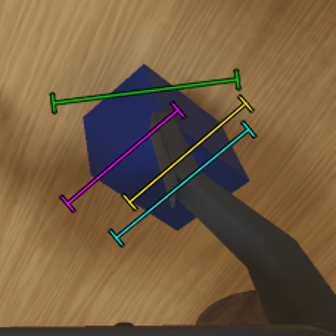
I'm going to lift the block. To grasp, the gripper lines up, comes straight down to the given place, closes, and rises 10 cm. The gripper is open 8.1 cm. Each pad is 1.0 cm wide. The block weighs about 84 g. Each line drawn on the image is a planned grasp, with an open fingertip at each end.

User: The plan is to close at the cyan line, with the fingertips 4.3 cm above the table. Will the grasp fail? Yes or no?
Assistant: Yes
